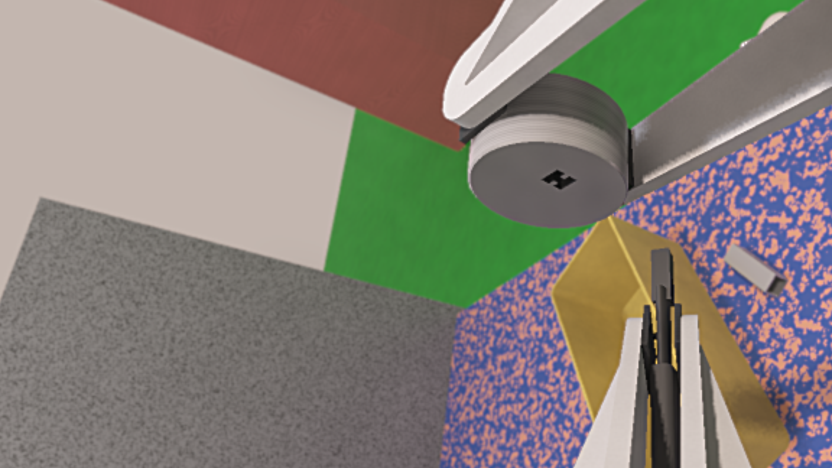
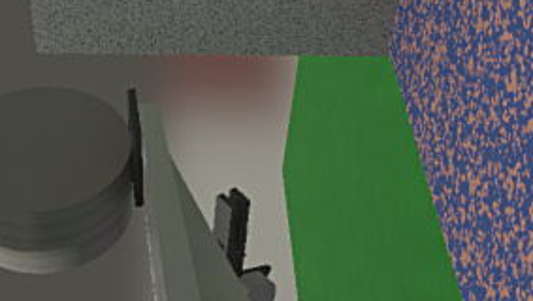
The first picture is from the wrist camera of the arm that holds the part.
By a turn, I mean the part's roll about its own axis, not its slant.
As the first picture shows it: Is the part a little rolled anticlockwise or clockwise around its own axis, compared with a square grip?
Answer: Anticlockwise
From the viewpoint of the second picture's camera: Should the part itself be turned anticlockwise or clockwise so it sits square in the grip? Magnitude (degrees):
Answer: Anticlockwise, 9°
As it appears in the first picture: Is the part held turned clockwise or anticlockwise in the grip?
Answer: Anticlockwise
